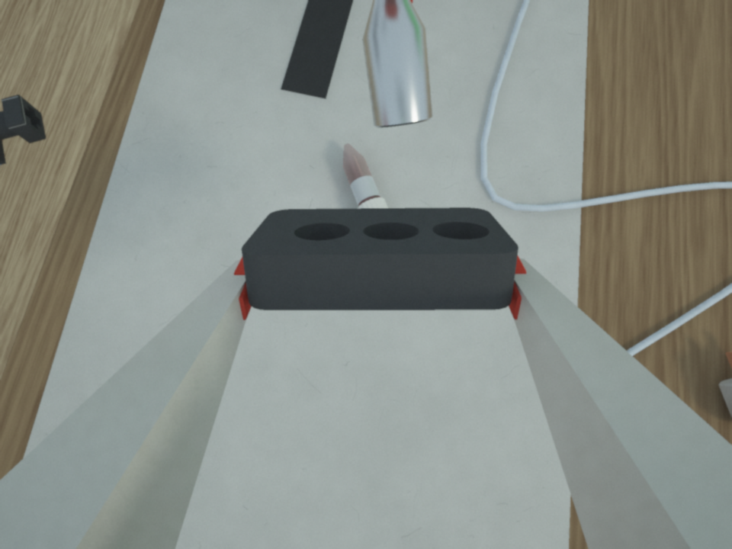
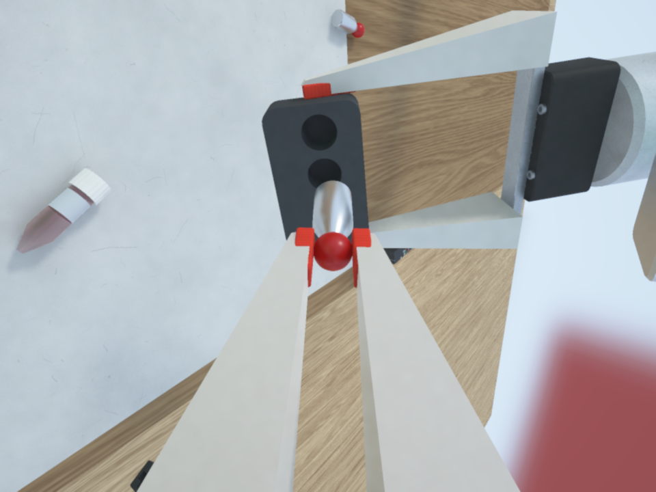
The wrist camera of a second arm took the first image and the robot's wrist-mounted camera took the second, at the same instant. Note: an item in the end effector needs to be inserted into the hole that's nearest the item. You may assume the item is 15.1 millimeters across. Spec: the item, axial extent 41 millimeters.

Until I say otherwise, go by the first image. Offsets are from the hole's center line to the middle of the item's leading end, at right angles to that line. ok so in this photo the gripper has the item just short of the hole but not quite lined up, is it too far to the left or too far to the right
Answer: too far to the right
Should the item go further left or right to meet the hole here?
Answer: left
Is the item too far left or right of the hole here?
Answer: right
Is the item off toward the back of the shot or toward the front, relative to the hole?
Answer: Toward the front
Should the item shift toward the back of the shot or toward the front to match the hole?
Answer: Toward the back
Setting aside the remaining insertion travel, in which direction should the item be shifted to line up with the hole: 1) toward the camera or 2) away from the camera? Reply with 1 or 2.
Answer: 2
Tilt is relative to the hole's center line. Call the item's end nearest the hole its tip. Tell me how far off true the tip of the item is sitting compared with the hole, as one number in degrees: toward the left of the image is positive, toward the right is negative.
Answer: -7°
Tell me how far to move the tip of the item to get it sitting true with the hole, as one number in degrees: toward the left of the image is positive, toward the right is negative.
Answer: 7°
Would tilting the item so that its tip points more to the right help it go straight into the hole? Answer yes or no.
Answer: no
